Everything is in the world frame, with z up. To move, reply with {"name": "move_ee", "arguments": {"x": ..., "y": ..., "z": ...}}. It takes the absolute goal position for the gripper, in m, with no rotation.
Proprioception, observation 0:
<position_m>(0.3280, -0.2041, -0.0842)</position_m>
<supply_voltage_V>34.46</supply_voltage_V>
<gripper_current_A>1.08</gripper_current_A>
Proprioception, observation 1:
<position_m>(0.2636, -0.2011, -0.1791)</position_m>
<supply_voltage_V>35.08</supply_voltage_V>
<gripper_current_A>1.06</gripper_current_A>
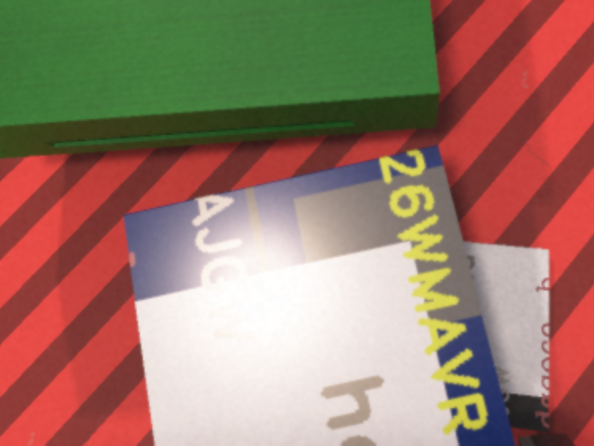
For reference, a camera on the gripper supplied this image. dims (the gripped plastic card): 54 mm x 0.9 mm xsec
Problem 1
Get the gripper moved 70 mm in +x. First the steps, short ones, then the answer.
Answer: Now at (0.2636, -0.2011, -0.1791)
Move by (0.0700, 0.0000, 0.0000)
x: 0.2636 + 0.0700 = 0.3336
y: -0.2011 + 0.0000 = -0.2011
z: -0.1791 + 0.0000 = -0.1791
Answer: {"name": "move_ee", "arguments": {"x": 0.3336, "y": -0.2011, "z": -0.1791}}
